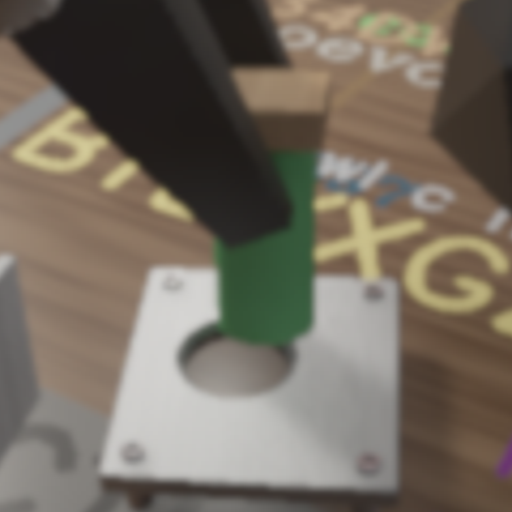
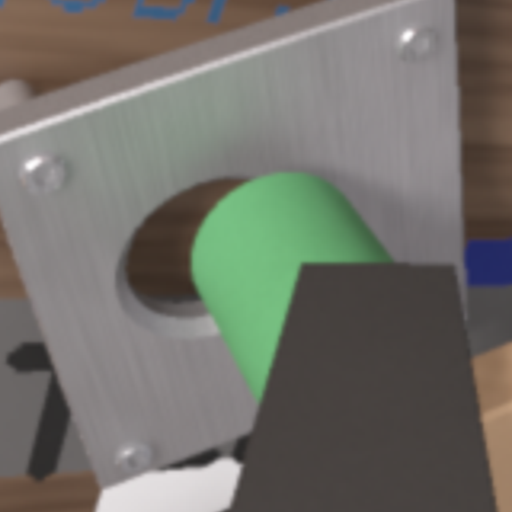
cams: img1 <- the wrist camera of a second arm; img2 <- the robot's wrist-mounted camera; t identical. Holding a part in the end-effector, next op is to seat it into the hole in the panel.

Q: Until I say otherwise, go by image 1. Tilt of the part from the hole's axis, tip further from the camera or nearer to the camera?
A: nearer
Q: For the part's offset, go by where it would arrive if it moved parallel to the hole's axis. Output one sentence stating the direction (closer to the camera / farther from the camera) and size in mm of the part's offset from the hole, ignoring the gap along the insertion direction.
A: The part is 3.6 mm farther from the camera.
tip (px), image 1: (266, 320)
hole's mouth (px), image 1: (236, 356)
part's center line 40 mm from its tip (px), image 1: (263, 127)
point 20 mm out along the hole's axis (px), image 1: (234, 275)
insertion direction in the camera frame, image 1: [-0.11, 0.75, 0.65]
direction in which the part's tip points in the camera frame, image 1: [-0.07, 0.86, 0.51]
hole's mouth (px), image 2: (216, 260)
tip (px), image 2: (276, 250)
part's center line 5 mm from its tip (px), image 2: (291, 274)
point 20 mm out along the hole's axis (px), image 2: (282, 380)
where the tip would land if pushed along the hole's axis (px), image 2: (256, 217)
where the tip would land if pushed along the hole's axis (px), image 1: (267, 343)
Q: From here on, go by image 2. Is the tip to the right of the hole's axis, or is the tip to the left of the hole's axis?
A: right
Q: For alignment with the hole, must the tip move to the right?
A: no
